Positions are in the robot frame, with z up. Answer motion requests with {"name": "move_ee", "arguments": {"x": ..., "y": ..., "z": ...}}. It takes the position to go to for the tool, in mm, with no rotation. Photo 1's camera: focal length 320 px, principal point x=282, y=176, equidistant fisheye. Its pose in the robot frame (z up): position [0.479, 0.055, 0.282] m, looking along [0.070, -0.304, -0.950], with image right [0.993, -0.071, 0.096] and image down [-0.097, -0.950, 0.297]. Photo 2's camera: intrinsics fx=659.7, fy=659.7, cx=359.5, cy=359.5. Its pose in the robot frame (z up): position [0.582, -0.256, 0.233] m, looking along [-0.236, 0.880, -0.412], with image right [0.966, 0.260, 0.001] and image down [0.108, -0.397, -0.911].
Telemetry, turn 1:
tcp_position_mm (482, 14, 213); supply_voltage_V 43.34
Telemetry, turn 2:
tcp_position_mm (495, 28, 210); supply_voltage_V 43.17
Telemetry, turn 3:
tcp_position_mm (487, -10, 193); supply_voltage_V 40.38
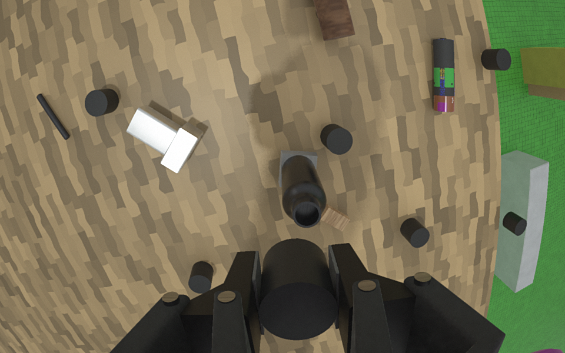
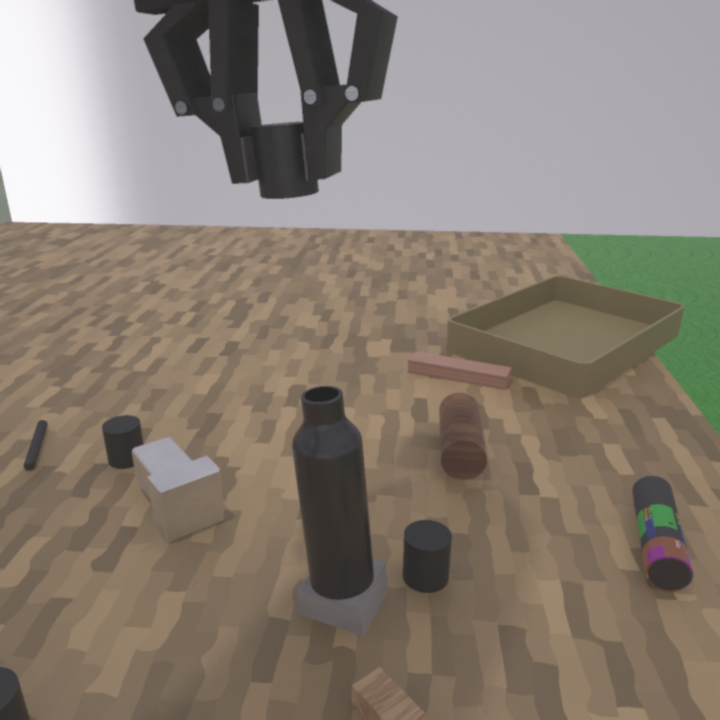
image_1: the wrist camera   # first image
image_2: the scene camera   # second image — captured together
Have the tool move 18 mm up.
{"name": "move_ee", "arguments": {"x": 487, "y": -10, "z": 211}}

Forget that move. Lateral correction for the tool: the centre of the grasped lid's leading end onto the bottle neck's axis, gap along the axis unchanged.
{"name": "move_ee", "arguments": {"x": 497, "y": -26, "z": 194}}

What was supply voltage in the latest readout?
40.38 V
